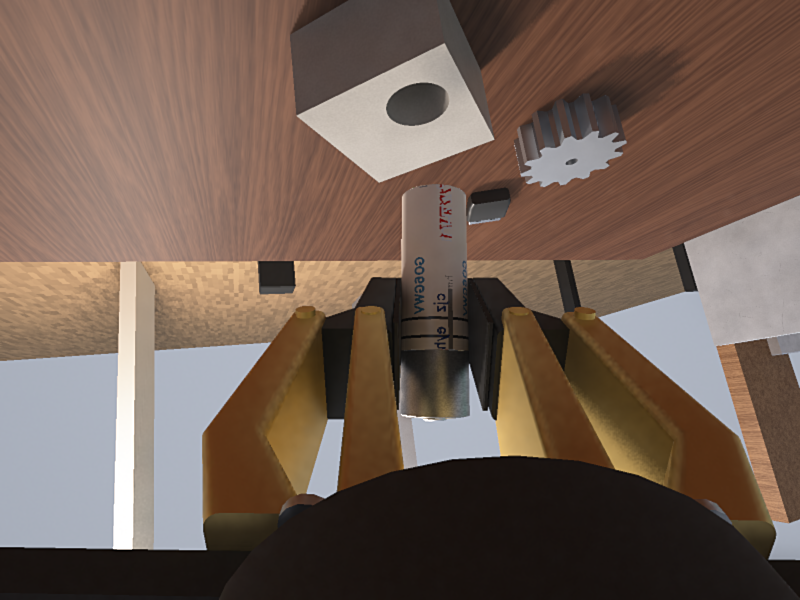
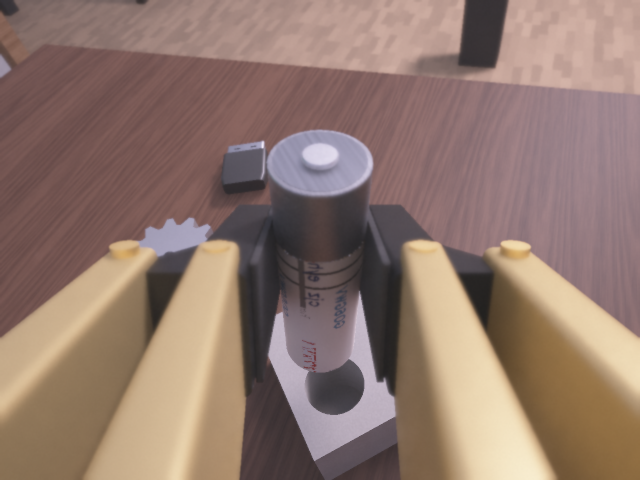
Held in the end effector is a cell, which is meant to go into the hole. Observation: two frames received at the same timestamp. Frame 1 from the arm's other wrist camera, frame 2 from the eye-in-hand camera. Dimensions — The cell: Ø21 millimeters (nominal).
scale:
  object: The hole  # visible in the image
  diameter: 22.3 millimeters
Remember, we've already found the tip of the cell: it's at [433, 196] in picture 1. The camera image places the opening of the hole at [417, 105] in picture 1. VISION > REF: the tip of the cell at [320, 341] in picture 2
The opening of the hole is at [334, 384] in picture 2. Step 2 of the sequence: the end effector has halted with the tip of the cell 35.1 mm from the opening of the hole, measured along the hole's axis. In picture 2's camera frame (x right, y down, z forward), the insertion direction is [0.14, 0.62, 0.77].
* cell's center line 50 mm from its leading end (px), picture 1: [434, 349]
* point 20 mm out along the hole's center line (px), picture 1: [425, 156]
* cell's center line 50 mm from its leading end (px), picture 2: [320, 229]
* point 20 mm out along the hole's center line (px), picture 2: [327, 361]
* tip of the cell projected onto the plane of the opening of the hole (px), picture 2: [332, 384]
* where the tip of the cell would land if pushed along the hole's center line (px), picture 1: [419, 105]
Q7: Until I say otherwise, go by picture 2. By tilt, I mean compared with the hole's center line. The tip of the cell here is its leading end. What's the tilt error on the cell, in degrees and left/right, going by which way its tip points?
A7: 8° left
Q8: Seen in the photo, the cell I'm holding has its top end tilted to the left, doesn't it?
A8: No
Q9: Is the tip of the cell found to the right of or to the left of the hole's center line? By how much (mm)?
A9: left, 1 mm
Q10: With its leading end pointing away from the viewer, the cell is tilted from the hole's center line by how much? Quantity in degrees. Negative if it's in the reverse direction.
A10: -2
